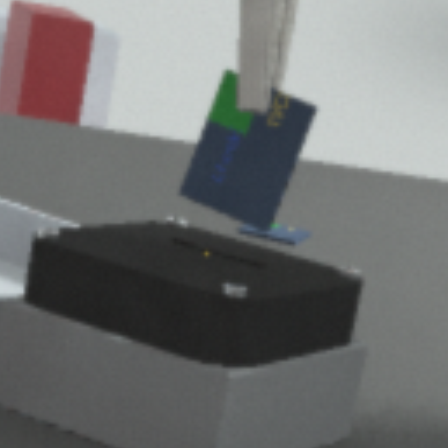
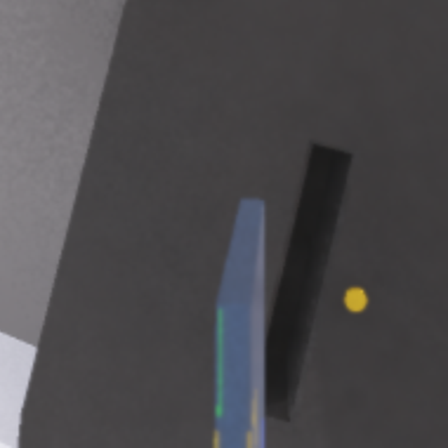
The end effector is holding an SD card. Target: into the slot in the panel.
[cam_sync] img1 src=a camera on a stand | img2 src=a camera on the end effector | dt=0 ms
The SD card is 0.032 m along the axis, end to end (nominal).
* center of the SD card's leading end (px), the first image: [223, 213]
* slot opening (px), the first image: [216, 252]
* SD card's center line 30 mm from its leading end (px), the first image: [268, 95]
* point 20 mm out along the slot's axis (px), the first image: [231, 169]
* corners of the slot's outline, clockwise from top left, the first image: [167, 239], [176, 239], [266, 265], [258, 266]
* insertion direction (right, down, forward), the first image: [-0.17, 0.96, 0.24]
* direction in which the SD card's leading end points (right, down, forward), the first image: [-0.35, 0.90, 0.25]
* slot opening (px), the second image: [301, 283]
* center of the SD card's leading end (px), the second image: [252, 347]
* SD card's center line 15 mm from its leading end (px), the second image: [245, 417]
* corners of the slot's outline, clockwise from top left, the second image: [313, 145], [353, 155], [290, 425], [249, 414]
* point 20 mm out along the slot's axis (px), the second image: [315, 408]
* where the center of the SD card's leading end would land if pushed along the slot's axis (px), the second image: [252, 299]
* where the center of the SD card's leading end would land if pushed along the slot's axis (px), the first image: [216, 248]
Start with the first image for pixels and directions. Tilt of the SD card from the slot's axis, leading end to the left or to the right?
left
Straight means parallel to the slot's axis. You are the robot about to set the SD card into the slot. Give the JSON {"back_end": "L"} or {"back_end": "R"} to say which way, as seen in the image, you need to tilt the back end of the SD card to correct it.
{"back_end": "L"}
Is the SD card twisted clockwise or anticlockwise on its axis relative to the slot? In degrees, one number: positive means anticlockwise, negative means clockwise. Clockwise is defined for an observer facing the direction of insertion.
14
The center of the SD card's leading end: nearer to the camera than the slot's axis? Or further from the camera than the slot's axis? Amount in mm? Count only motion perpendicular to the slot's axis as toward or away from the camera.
further, 5 mm
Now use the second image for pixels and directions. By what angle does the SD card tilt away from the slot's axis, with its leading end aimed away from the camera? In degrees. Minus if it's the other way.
10
